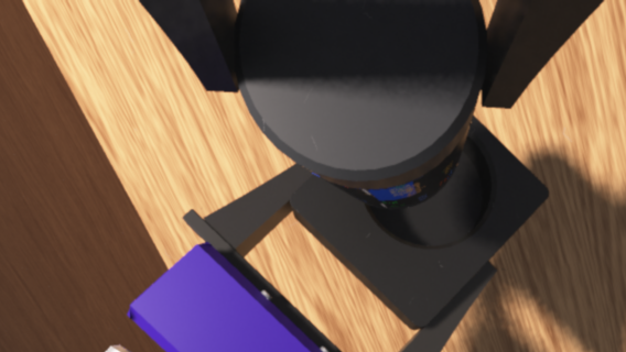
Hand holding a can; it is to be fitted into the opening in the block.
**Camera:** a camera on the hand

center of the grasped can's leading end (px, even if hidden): x=393, y=139
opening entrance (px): x=429, y=180
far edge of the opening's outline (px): x=450, y=122
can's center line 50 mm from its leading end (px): x=381, y=108
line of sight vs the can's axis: 10.7 degrees
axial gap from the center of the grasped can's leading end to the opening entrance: 36.2 mm
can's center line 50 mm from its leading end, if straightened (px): x=409, y=71
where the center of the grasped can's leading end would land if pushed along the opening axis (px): x=385, y=172
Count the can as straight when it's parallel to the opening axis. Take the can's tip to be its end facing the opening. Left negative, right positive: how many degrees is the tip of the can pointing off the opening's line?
4.7°
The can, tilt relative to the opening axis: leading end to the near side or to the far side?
far side
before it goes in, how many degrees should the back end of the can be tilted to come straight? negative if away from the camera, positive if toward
-14.9°
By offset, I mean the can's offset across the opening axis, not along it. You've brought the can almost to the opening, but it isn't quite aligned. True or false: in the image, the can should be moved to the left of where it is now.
False
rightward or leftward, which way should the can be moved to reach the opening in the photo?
rightward
